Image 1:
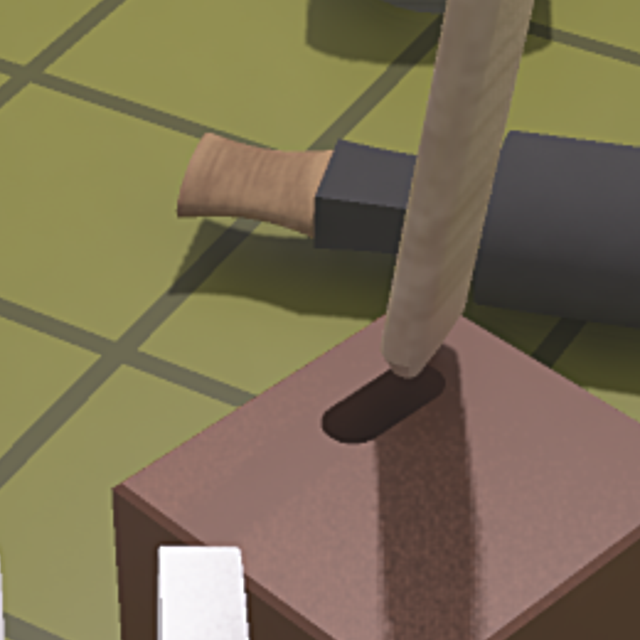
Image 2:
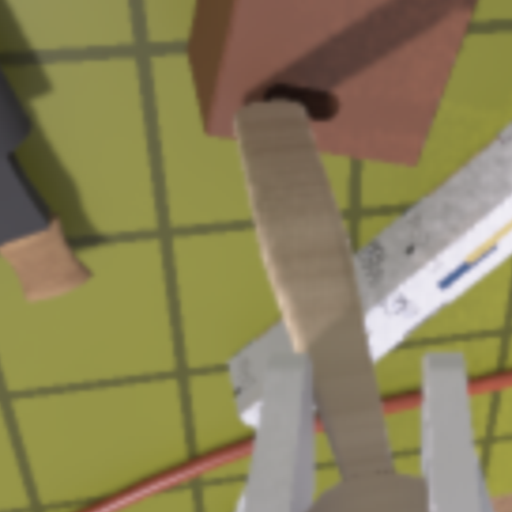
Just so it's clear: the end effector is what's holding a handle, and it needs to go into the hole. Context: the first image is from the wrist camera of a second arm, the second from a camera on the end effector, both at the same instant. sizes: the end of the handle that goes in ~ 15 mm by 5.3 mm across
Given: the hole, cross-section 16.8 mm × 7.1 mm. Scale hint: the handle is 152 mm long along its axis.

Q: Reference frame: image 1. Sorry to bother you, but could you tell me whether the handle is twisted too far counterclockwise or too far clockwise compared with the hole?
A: Counterclockwise
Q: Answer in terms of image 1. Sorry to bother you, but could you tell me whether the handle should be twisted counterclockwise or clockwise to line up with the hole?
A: Clockwise
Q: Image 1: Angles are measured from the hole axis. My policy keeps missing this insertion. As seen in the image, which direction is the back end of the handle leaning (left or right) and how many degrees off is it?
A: Right, 6.4 degrees
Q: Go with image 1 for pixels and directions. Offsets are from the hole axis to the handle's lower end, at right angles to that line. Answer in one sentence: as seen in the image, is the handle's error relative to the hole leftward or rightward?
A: Its error is rightward.
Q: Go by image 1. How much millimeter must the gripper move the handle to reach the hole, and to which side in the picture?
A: 3.4 mm to the left
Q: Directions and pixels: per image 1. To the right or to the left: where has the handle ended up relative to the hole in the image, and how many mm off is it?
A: To the right, 3.4 mm
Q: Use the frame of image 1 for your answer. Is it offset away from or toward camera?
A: Away
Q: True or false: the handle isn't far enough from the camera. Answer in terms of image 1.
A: False
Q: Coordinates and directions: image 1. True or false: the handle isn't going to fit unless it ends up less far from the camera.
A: True
